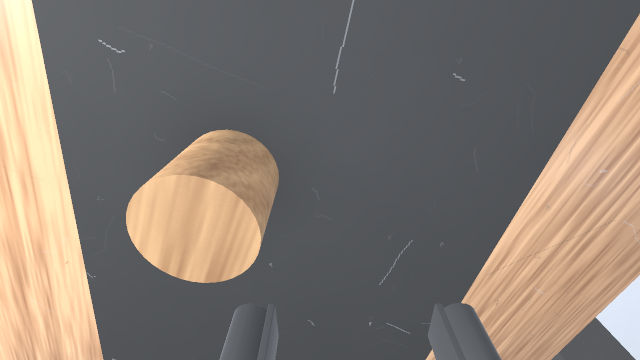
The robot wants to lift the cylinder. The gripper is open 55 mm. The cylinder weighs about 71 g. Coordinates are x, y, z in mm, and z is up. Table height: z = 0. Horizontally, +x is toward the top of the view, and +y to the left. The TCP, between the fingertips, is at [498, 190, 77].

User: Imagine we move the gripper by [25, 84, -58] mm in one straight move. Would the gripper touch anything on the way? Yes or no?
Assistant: Yes

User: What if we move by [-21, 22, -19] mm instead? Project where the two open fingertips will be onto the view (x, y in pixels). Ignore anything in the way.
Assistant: [237, 313] and [359, 312]

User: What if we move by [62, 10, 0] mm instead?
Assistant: [225, 162] and [433, 160]

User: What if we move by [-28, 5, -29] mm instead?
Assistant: [278, 306] and [390, 305]

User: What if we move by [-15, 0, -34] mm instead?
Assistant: [289, 279] and [402, 278]
